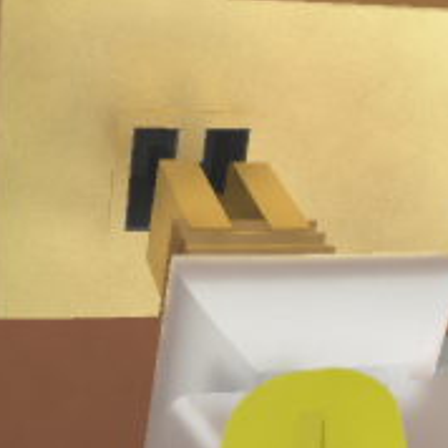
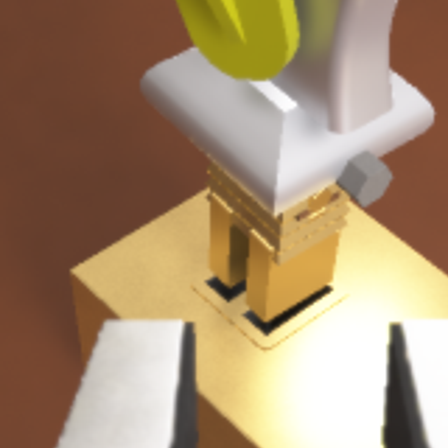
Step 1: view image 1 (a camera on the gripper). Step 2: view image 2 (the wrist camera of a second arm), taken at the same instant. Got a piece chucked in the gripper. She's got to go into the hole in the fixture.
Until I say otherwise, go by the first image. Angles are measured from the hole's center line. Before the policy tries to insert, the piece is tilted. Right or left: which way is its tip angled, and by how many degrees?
Left, 1.9 degrees
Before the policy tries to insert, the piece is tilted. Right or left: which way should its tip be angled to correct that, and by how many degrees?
Right, 1.9 degrees
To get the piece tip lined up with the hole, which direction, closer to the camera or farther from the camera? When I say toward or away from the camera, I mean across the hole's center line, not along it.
Closer
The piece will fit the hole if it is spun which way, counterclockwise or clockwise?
counterclockwise
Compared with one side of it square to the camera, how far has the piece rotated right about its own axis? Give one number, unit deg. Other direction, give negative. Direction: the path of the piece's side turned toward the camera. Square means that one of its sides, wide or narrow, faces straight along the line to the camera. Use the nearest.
+31.6
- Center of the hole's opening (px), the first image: (186, 181)
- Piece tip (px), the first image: (205, 208)
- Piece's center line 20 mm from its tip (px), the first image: (233, 265)
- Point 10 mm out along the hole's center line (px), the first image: (197, 207)
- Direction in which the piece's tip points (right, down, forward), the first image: [-0.34, -0.32, 0.88]
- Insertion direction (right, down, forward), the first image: [-0.31, -0.32, 0.89]
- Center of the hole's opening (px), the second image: (269, 285)
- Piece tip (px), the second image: (270, 277)
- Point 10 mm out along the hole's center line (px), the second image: (270, 257)
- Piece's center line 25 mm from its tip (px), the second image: (277, 201)
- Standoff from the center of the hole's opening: 7 mm
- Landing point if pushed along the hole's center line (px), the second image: (269, 295)
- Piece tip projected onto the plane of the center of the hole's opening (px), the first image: (197, 191)
